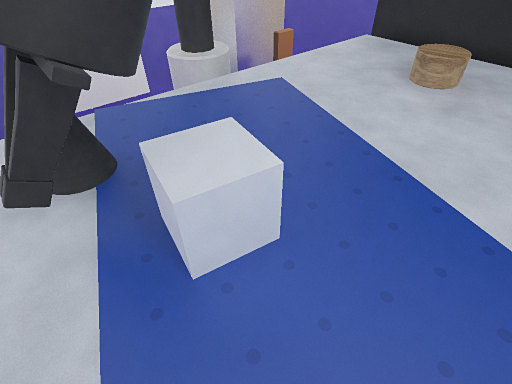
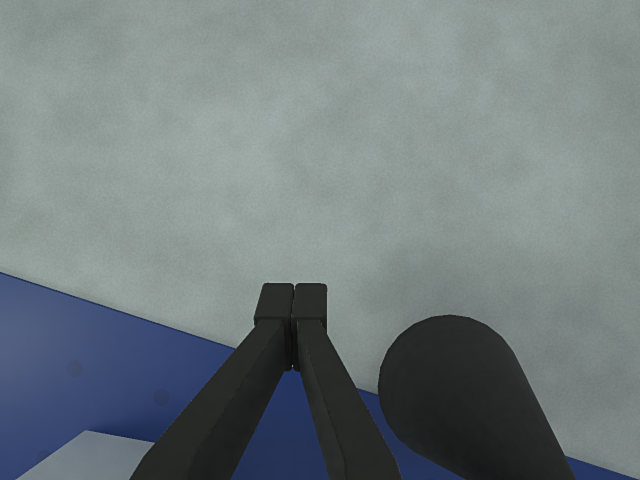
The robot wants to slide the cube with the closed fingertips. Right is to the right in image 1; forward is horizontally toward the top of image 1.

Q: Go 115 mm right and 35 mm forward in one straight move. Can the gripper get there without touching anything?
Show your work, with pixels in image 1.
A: Path of the gripper's tip: (25, 198) to (227, 161)
Height above the table: 32 mm to 32 mm
After 42 mm, a finger hits the cube at (139, 143).
Answer: No.
